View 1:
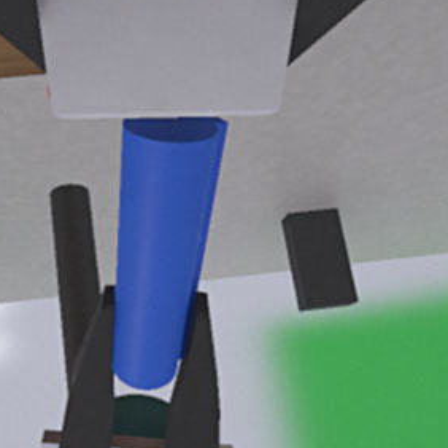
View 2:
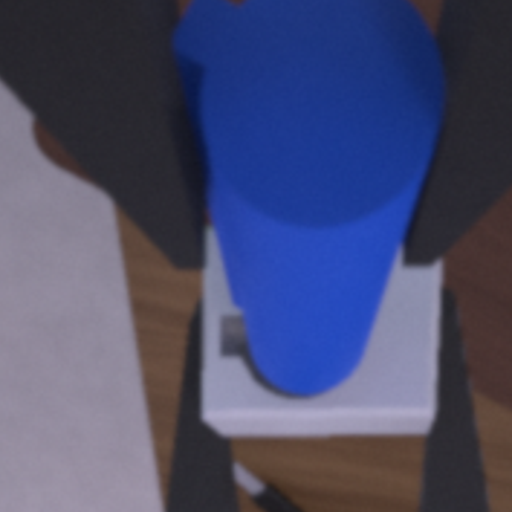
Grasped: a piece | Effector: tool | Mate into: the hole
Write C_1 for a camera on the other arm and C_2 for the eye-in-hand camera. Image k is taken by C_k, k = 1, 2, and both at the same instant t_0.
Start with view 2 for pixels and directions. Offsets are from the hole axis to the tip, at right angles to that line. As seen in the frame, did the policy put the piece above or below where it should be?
Below
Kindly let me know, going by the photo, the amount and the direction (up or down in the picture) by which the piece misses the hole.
Down, 1.4 mm
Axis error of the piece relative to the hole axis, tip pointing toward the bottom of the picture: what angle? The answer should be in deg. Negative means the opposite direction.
0
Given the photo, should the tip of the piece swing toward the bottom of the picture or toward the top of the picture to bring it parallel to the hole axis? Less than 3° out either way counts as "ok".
ok
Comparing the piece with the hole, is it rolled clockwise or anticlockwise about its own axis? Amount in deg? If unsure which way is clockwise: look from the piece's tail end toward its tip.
31° clockwise
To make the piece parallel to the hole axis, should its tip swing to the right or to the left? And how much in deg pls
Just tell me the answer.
5° right
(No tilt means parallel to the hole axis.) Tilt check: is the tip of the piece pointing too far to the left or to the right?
left
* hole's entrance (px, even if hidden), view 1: [179, 96]
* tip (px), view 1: [170, 125]
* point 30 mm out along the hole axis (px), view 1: [176, 201]
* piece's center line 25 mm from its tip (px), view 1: [161, 208]
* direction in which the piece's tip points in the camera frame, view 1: [0.05, -0.77, -0.64]
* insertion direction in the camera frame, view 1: [-0.04, -0.77, -0.63]
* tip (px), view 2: [308, 332]
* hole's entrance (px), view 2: [299, 334]
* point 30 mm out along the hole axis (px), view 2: [286, 293]
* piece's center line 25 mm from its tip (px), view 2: [310, 297]
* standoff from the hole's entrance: 0.68 cm
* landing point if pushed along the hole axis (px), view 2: [310, 340]
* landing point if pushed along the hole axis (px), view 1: [170, 98]
